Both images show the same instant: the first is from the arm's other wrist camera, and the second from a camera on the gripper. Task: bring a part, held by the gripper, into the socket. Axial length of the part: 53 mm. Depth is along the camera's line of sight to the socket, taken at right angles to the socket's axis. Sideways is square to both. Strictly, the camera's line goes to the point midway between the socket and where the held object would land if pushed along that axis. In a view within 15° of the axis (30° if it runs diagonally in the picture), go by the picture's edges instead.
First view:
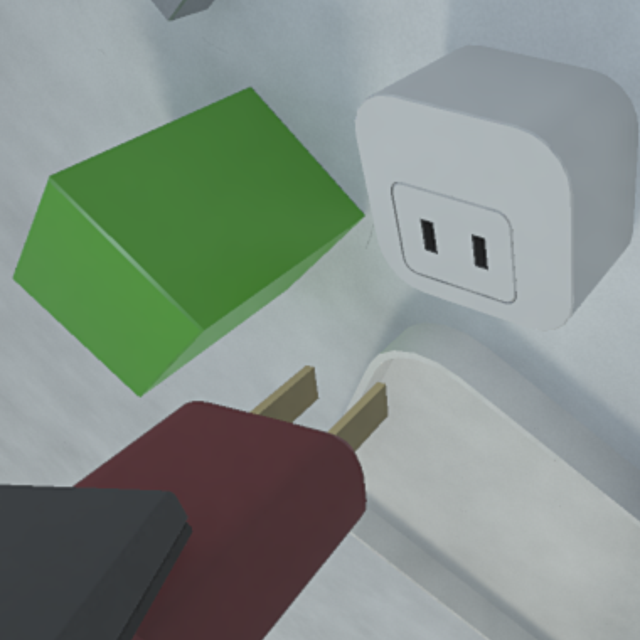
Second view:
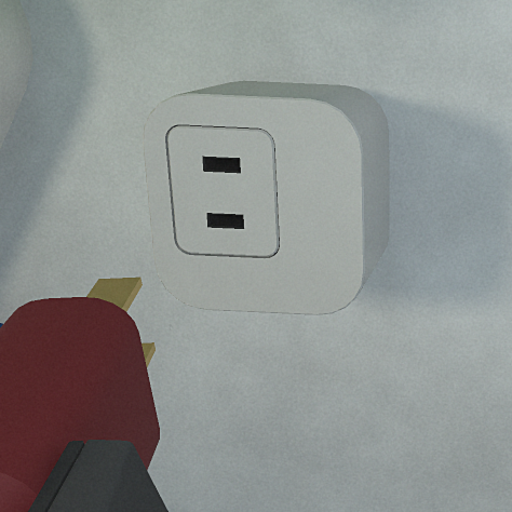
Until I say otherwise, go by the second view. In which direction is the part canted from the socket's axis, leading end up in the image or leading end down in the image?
up
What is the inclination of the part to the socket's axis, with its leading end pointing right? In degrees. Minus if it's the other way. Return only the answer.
-10
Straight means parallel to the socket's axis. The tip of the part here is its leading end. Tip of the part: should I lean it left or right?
Right.
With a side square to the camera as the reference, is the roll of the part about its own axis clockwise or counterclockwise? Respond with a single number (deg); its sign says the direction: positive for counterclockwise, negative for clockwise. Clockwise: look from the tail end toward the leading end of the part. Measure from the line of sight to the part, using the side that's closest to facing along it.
33
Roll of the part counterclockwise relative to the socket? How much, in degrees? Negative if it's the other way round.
1
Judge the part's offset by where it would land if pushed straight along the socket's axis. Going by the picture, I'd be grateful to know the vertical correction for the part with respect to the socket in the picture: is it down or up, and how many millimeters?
Up, 10.0 mm
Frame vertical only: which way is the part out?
Toward the bottom
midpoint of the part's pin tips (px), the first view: (348, 389)
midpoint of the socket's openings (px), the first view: (454, 244)
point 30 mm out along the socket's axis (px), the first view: (357, 327)
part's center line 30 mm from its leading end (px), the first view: (213, 517)
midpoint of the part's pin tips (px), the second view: (128, 314)
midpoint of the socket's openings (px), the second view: (223, 193)
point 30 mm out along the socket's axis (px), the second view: (156, 232)
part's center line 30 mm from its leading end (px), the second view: (56, 439)
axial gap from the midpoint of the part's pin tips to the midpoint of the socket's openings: 43.6 mm
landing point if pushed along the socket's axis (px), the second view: (232, 236)
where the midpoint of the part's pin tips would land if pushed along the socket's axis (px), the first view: (494, 252)
